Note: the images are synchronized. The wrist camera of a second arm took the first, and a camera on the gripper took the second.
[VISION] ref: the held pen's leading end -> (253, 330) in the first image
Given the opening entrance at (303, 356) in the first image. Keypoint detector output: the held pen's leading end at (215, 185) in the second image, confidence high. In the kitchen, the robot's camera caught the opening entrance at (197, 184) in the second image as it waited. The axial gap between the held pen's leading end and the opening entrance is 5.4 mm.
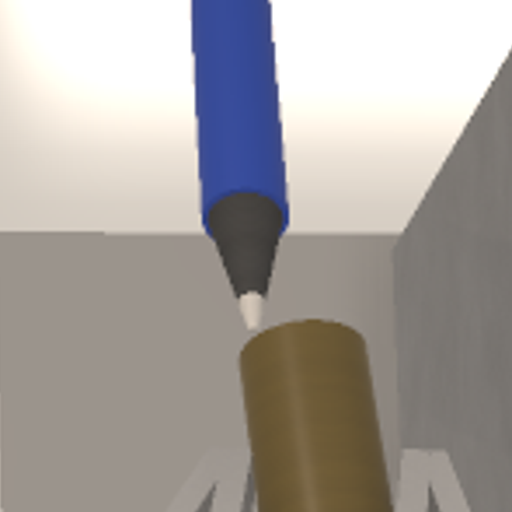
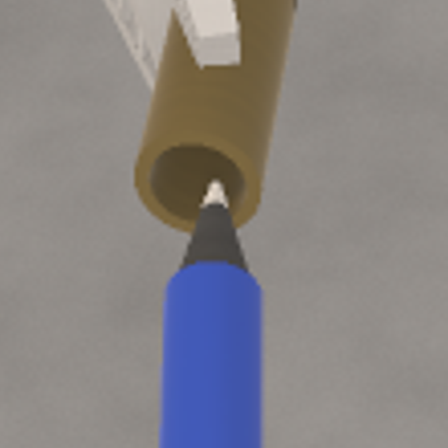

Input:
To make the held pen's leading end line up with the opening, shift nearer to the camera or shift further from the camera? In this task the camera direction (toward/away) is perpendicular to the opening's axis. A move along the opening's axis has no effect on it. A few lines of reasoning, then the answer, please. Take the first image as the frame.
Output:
The first image: leading end at (253, 330), opening at (303, 356)
The second image: leading end at (215, 185), opening at (197, 184)
Let g be the gap along the axis, d the offset away from the first image's camera, and s the offset to the right in the first image
s ≈ -4.6 mm
In the first image it looks 3.2 mm out along the axis: 0.85 g - 0.53 d - 0.01 s = 3.2
In the second image it looks 1.7 mm across the axis (right is positive): 0.98 d + 0.19 s = 1.7
Solving: g = 5.3 mm, d = 2.6 mm
Answer: nearer
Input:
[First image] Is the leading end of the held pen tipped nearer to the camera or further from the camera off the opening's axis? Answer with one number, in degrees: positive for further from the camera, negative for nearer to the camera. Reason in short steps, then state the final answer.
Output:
Leading end at (253, 330)
30 mm back along its center line: (238, 120)
If it were straight, that would be at (222, 98)
The difference has a component of 21.7 px further from the camera
At about 6.01 px/mm, that's 21.7 / 6.01 = 3.6 mm
Its tail end leans asin(3.6 / 30) = 7° that way, so its leading end points nearer to the camera
Answer: -7
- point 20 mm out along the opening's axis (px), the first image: (279, 193)
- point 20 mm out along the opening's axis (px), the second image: (169, 320)
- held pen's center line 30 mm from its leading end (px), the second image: (211, 415)
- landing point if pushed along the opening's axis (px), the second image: (223, 149)
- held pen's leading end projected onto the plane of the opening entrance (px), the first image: (259, 376)
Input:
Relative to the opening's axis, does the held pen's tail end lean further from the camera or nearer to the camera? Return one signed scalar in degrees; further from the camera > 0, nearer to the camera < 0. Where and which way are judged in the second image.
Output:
1
